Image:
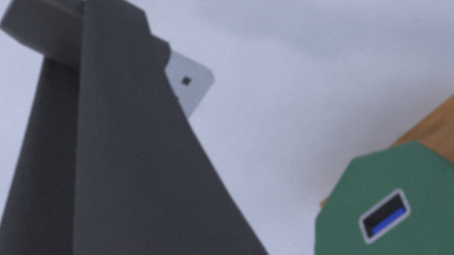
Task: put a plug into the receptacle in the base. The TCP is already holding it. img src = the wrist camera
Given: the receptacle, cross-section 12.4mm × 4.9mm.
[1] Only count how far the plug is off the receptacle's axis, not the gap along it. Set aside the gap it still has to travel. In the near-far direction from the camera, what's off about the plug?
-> It's too far from the camera.
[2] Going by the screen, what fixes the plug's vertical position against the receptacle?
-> Bring it lower
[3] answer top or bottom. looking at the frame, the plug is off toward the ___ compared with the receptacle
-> top
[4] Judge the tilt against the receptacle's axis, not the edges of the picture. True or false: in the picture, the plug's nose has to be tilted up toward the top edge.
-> False
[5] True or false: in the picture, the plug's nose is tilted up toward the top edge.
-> True
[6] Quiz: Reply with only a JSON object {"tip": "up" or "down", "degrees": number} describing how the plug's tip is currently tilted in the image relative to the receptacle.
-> {"tip": "up", "degrees": 3}
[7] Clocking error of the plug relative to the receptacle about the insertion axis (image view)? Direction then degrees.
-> CCW 11 deg
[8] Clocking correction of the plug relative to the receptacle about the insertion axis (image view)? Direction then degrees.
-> CW 11 deg
